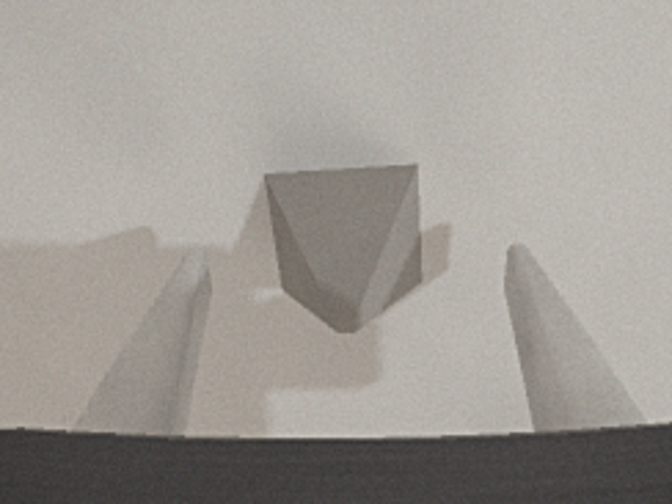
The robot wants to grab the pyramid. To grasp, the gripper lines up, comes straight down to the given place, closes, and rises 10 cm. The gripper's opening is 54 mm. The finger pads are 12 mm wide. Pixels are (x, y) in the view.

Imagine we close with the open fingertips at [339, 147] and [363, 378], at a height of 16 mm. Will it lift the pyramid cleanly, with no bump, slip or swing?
Yes.
